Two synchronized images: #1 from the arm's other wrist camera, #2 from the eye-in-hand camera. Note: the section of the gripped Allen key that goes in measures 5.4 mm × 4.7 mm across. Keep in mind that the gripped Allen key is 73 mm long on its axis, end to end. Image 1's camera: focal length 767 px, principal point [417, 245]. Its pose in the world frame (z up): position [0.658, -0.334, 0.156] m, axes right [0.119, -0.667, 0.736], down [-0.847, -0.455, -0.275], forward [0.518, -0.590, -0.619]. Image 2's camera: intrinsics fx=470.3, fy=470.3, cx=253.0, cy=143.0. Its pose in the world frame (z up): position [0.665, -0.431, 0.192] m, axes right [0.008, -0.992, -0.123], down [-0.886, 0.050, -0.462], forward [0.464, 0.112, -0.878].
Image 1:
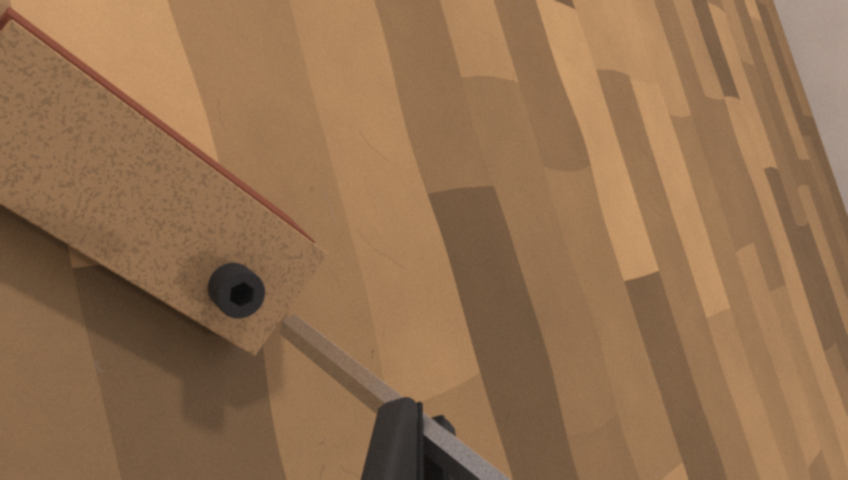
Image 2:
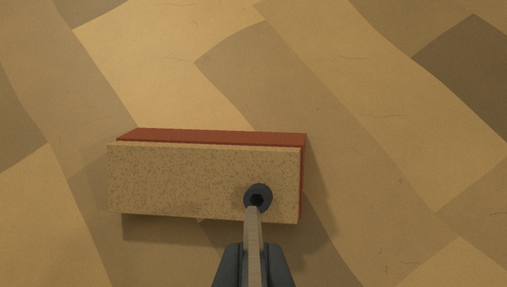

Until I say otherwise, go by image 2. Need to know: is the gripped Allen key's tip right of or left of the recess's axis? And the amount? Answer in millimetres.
Right, 1.9 mm
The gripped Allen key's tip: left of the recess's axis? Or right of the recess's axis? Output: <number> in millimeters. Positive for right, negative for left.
1.9
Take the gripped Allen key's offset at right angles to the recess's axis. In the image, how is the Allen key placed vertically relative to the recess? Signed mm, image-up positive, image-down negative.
+1.5 mm
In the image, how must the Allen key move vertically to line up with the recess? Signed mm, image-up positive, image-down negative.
-1.5 mm
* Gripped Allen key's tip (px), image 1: [290, 326]
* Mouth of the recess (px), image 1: [241, 295]
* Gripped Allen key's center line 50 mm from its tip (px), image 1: [457, 459]
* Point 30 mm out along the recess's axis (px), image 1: [292, 341]
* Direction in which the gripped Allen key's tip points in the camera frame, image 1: [-0.61, -0.31, 0.73]
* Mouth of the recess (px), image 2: [256, 200]
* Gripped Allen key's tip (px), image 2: [252, 212]
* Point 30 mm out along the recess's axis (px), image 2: [242, 223]
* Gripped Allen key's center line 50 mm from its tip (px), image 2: [253, 270]
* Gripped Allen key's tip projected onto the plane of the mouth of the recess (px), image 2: [261, 196]
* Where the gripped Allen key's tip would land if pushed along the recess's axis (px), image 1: [253, 293]
